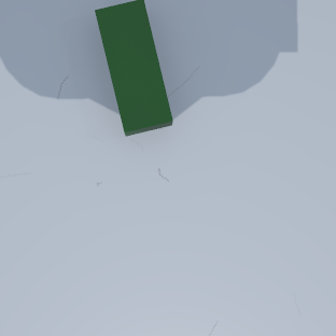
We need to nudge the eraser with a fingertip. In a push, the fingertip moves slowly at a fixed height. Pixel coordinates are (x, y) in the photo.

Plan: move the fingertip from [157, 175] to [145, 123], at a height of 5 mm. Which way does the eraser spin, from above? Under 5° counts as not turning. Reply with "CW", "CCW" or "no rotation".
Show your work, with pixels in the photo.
In the photo, it goes mostly up.
The center of mass is at [134, 69].
The push's line passes through the center of mass.
Pushing up, through the center of mass, slides it with almost no turn.
Answer: no rotation
